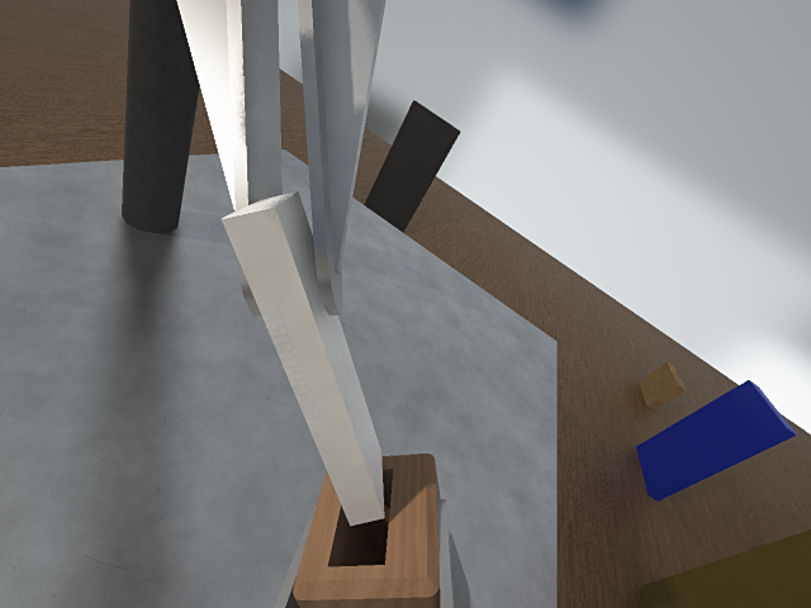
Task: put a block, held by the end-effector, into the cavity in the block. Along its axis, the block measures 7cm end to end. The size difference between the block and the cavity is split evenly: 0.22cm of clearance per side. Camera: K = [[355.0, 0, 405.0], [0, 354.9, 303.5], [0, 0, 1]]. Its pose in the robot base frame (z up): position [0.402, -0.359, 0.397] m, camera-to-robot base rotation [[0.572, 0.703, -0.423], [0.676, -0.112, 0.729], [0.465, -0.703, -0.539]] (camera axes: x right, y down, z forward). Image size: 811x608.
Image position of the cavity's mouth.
(364, 512)
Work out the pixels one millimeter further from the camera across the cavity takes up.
3.8
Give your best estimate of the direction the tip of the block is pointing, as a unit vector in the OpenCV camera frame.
[0.20, 0.89, 0.41]
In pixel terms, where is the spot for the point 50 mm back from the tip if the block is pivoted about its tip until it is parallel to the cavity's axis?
(319, 305)
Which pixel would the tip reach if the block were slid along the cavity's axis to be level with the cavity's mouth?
(369, 491)
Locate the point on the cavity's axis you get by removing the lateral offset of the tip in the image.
(362, 506)
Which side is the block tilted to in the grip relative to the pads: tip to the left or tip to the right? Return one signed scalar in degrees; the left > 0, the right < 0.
-8
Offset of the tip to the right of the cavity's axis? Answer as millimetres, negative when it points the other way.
2.4
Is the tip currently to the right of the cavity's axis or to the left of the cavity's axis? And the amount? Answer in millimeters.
right, 2.4 mm
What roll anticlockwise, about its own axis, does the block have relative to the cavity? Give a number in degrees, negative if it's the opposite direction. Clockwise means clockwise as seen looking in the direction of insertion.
8
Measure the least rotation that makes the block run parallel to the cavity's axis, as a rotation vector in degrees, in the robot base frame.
[-2, 3, -1]
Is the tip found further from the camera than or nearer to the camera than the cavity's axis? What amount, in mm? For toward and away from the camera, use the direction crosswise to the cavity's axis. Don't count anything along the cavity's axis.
further, 4.9 mm
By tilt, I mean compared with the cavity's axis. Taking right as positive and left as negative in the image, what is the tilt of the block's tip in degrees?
3°
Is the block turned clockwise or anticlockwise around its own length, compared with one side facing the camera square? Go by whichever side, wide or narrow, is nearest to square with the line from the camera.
clockwise
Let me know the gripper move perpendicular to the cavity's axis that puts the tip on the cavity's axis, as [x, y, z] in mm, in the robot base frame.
[3.4, -4.2, 0.7]
